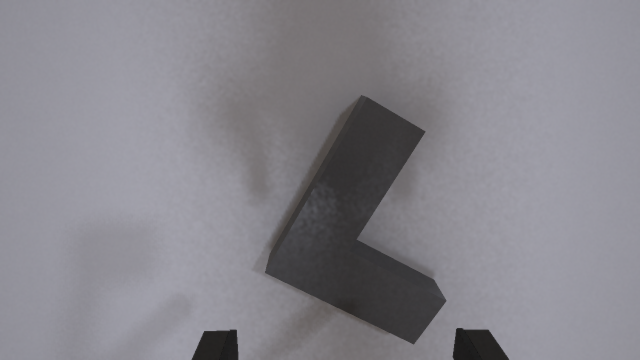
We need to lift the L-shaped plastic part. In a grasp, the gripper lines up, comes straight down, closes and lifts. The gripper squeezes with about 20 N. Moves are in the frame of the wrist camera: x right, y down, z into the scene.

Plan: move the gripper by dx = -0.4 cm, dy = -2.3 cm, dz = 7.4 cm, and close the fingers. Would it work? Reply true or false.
true

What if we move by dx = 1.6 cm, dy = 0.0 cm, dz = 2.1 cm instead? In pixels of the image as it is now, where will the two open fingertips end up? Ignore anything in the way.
[294, 316] and [475, 315]

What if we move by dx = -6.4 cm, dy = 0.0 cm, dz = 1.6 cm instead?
[68, 322] and [258, 321]
